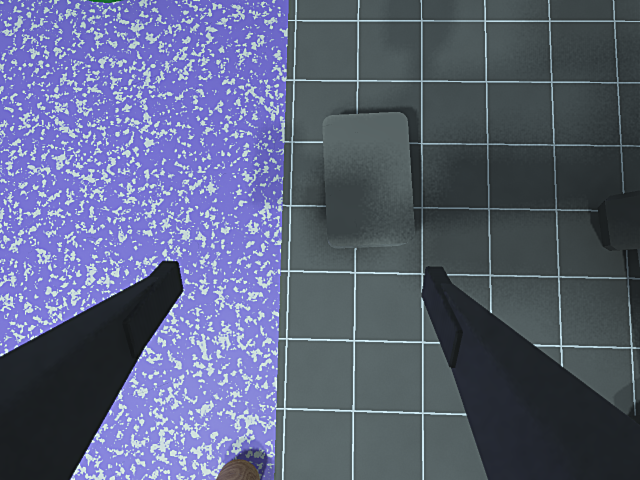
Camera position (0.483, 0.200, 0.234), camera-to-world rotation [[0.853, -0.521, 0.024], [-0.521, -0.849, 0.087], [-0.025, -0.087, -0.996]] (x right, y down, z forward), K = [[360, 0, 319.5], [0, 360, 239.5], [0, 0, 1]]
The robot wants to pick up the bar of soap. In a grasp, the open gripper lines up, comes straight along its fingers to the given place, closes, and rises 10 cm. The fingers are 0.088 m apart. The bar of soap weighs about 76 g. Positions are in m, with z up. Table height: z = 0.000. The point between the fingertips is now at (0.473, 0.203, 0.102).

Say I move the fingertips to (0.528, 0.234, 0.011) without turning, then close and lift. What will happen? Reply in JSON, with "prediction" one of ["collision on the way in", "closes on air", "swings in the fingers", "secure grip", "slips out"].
{"prediction": "secure grip"}
